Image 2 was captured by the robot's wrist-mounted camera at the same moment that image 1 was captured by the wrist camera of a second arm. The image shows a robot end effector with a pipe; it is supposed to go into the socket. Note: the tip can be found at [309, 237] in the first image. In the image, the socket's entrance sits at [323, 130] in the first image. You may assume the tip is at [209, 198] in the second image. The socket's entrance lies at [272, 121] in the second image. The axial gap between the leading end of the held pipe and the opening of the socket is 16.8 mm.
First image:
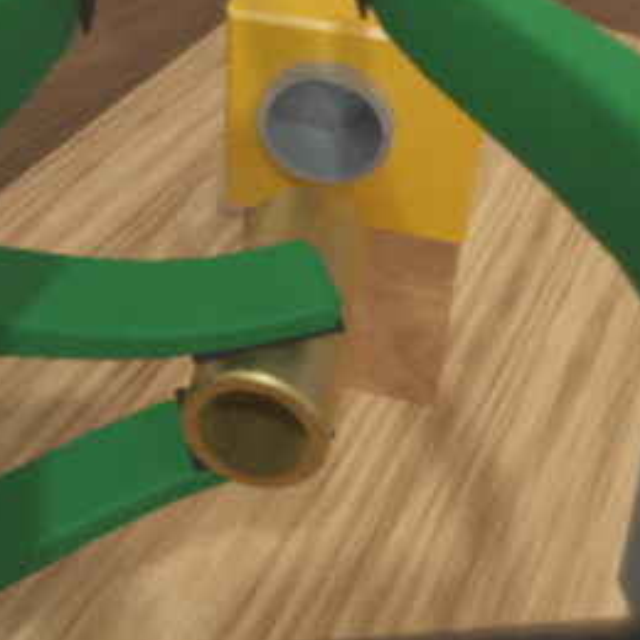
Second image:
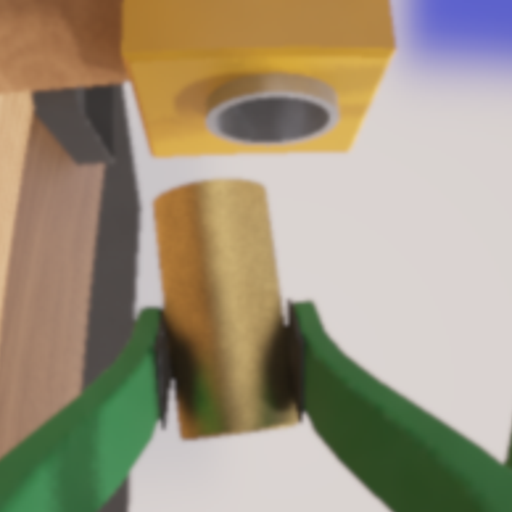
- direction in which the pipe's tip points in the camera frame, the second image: [-0.13, -0.99, 0.05]
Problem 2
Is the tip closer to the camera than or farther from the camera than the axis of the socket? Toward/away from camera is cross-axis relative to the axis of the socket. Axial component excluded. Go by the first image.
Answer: farther
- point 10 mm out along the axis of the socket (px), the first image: [314, 160]
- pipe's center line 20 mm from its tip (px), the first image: [289, 306]
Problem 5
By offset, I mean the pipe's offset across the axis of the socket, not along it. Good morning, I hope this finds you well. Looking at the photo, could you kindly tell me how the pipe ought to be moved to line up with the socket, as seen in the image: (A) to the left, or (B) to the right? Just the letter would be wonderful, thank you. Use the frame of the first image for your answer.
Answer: A
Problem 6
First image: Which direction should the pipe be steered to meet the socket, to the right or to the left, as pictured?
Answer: It should be steered to the left.
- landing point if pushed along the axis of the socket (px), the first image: [323, 182]
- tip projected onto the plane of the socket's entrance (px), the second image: [207, 124]
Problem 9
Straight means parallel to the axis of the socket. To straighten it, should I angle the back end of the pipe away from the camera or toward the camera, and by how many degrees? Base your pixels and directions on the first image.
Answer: Away from the camera, 5 degrees
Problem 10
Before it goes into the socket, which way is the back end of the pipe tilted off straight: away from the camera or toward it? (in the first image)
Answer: The back end is tilted 5° toward the camera.
